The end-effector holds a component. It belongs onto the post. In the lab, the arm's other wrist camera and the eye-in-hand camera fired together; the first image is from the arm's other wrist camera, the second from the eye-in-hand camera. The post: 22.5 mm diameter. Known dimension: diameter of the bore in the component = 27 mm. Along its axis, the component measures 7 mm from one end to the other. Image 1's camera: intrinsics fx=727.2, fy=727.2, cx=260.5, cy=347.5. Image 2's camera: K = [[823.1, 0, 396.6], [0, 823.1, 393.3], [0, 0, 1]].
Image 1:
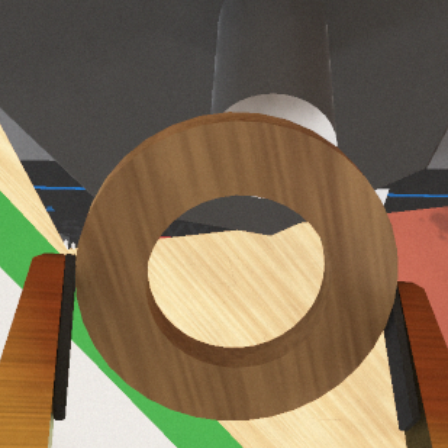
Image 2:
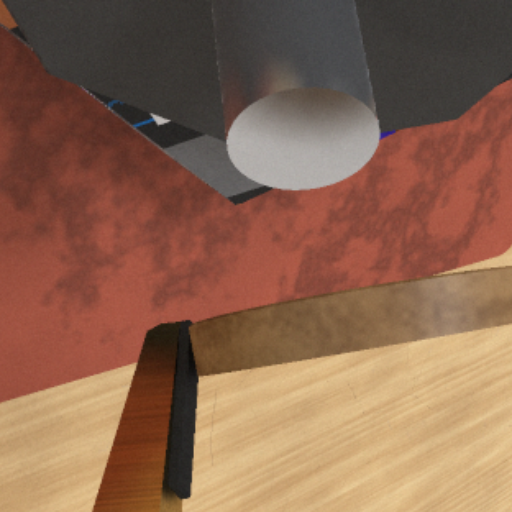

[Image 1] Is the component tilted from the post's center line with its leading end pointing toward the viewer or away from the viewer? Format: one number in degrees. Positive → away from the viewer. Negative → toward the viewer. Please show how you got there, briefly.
If it were straight, the component would be seen about 47° from end-on
It's seen about 22° from end-on
Its back end leans 47 - 22 = 25° toward the viewer, so its leading end points away from the viewer
Answer: 25

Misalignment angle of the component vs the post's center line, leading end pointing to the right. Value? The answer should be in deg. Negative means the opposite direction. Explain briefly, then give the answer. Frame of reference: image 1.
Leading end at [236, 269]
10 mm back along its center line: [241, 296]
If it were straight, that would be at [234, 320]
The difference has a component of 6.5 px to the right
At about 7.02 px/mm, that's 6.5 / 7.02 = 0.9 mm
Its back end leans asin(0.9 / 10) = 5° that way, so its leading end points to the left
Answer: -5
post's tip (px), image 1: [272, 150]
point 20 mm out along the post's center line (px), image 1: [272, 230]
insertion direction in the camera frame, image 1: [0.01, -0.80, 0.60]
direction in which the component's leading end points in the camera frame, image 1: [-0.09, -0.47, 0.88]
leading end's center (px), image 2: [366, 297]
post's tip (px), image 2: [304, 142]
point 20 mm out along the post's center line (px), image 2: [322, 259]
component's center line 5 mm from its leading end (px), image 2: [372, 334]
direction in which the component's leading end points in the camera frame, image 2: [-0.17, -0.98, -0.07]
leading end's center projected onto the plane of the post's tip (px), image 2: [337, 129]
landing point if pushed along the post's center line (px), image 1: [241, 152]
